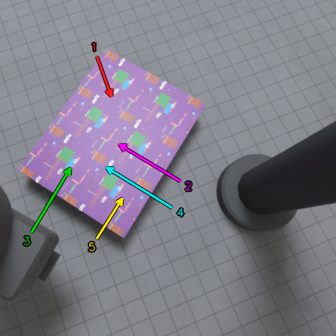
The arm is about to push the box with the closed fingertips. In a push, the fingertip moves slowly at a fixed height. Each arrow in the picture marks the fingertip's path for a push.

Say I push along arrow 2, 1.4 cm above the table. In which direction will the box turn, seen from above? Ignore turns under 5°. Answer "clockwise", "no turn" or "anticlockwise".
no turn

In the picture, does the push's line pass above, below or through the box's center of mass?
Through it

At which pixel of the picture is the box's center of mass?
(114, 141)

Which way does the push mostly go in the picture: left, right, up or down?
left

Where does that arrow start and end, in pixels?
From (179, 180) to (119, 145)
